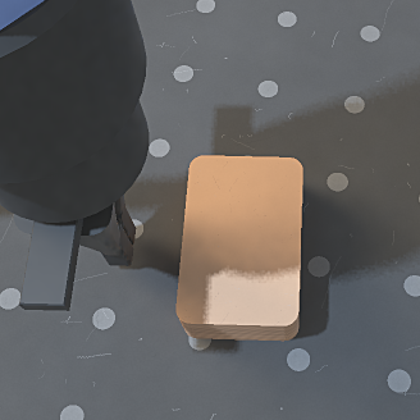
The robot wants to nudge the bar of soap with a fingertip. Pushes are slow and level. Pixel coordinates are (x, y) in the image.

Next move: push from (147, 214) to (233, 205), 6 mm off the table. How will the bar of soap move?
It slides, and turns clockwise by about 20° (seen from above).
